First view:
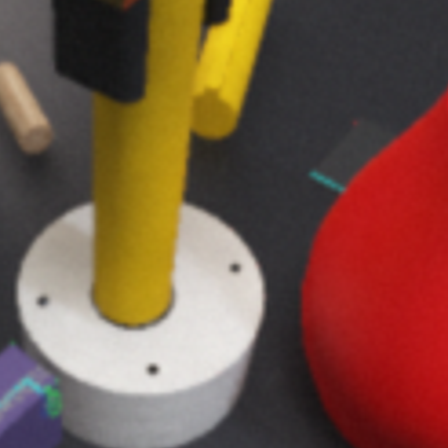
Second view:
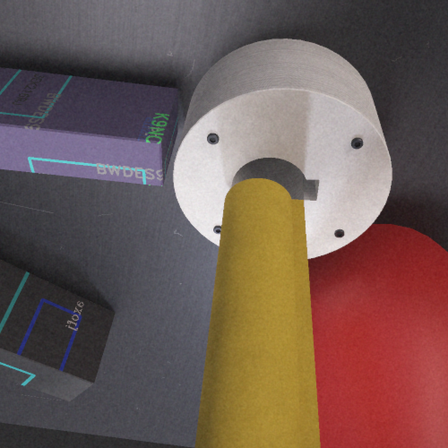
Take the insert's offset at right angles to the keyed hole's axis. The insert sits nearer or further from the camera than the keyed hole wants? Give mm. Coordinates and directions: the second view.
Further, 2.0 mm.
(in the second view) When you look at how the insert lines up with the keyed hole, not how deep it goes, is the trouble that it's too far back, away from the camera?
Yes
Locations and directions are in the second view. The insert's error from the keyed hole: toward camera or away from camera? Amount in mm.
Away from camera, 2.0 mm.
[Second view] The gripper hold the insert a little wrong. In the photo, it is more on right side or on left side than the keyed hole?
Left side
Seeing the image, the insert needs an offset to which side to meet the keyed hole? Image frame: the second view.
The right
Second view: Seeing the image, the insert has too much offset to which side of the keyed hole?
The left
